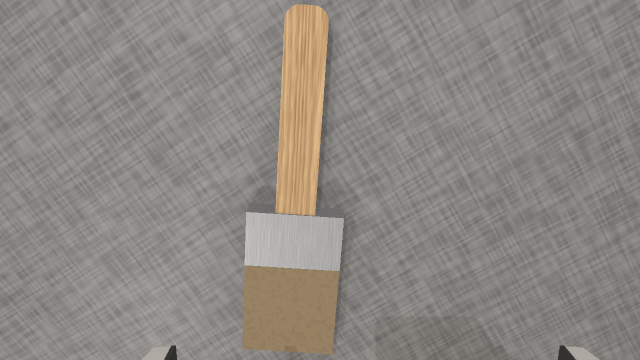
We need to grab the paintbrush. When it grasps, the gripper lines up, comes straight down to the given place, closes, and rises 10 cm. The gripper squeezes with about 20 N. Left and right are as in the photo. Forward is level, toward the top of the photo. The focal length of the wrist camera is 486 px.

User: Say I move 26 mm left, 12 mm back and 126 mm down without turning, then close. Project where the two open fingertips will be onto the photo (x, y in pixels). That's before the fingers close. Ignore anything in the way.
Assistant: [198, 212] and [370, 212]

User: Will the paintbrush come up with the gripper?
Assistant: Yes

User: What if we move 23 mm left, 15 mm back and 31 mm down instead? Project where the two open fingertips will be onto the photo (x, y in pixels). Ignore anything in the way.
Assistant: [131, 333] and [417, 333]

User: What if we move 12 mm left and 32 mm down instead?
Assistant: [164, 283] and [457, 283]
